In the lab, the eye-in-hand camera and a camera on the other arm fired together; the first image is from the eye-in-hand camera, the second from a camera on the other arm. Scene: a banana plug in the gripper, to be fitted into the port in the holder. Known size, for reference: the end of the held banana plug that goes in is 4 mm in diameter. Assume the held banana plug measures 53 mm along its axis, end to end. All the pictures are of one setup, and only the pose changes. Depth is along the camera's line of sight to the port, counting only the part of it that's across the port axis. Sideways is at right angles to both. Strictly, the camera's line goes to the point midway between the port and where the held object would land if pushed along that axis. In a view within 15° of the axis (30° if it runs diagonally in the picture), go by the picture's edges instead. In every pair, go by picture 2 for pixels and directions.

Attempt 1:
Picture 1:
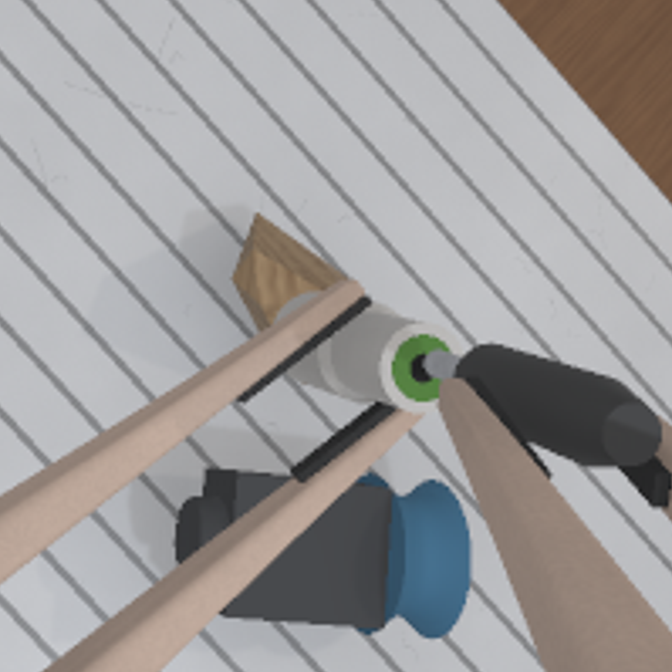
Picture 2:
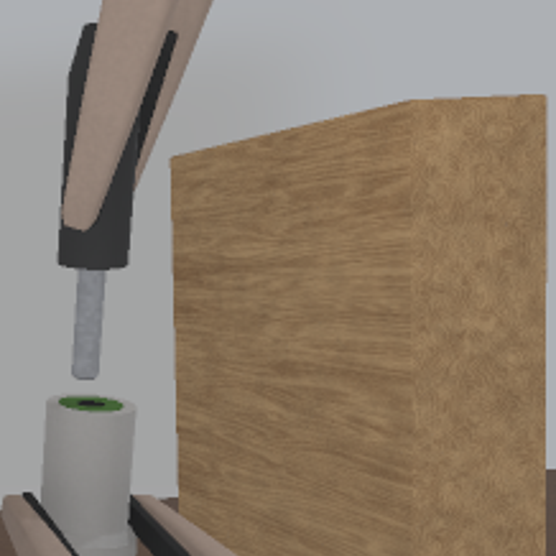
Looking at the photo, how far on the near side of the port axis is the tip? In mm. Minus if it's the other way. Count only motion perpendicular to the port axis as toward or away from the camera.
0
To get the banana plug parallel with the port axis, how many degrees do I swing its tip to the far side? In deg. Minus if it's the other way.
-4
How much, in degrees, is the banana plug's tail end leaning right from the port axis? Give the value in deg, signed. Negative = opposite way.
0

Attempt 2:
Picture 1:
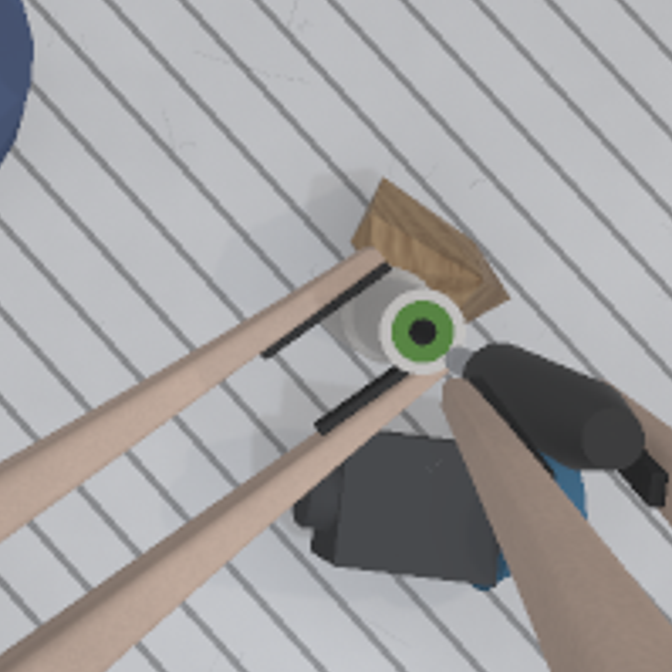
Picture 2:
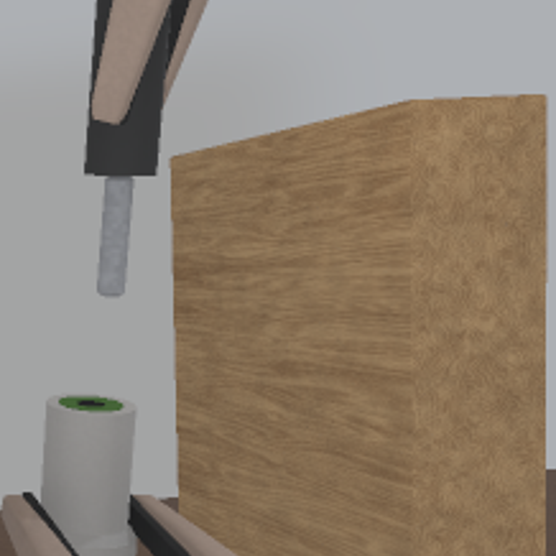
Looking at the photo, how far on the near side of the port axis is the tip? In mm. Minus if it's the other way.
0
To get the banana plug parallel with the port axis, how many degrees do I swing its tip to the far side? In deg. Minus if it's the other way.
1
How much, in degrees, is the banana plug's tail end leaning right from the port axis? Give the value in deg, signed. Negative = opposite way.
0
